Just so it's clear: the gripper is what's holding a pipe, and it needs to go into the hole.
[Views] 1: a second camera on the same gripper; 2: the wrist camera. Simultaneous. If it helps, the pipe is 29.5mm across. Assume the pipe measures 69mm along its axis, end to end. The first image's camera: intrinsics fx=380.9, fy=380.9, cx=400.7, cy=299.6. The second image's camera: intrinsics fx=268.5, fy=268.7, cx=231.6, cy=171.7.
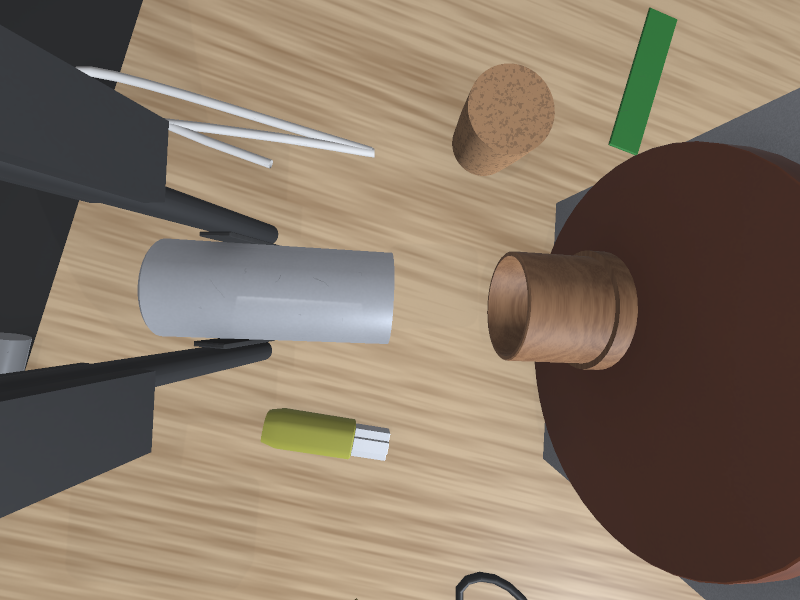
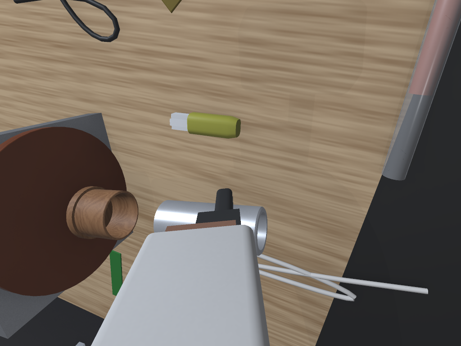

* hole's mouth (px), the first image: (505, 305)
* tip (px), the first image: (389, 298)
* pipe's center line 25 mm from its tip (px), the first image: (310, 294)
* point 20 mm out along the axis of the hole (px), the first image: (447, 302)
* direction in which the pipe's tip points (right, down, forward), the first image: [0.99, 0.05, 0.12]
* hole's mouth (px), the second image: (122, 215)
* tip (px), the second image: (166, 221)
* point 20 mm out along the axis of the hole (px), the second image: (144, 217)
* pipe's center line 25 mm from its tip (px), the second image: (198, 224)
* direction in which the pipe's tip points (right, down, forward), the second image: [-0.94, -0.02, 0.35]
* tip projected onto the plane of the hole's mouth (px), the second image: (121, 216)
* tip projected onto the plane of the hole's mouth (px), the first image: (506, 304)

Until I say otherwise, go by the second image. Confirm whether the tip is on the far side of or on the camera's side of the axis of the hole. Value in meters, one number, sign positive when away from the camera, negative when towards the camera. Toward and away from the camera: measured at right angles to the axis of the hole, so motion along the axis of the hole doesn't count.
-0.0008

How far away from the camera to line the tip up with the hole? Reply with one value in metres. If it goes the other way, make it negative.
0.0008
